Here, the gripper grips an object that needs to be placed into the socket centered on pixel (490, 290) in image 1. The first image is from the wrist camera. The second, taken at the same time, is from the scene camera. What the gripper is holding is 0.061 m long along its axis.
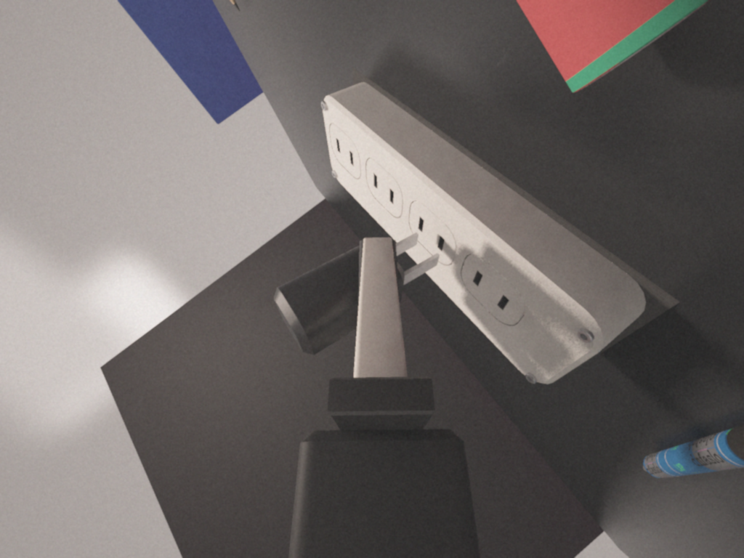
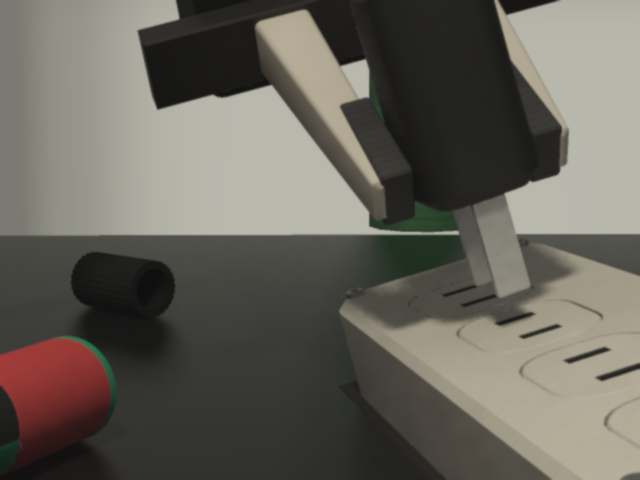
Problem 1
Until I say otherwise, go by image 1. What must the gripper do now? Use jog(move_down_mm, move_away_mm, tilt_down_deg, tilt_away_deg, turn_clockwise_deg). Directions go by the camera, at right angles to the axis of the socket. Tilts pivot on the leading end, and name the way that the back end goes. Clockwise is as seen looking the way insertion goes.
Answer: jog(26.2, -9.2, 1, 2, 0)

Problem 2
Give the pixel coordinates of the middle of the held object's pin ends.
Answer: (427, 248)

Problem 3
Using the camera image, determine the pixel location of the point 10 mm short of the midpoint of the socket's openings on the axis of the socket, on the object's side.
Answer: (469, 304)

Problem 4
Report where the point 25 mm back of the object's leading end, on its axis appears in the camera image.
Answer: (375, 277)

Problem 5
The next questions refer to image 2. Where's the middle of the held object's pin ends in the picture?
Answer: (502, 287)

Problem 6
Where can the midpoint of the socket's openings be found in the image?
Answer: (469, 295)

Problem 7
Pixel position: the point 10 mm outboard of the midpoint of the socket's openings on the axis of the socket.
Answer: (458, 249)

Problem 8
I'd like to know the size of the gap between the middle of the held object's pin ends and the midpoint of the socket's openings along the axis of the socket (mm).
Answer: 6.8

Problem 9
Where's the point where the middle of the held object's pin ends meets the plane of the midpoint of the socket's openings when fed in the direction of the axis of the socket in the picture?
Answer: (510, 321)

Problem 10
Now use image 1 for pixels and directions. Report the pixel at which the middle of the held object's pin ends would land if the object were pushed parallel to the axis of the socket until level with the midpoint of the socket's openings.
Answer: (440, 240)

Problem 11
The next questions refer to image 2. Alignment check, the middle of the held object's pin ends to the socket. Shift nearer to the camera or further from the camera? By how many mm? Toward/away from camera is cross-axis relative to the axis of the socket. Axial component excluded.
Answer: 27.0 mm further
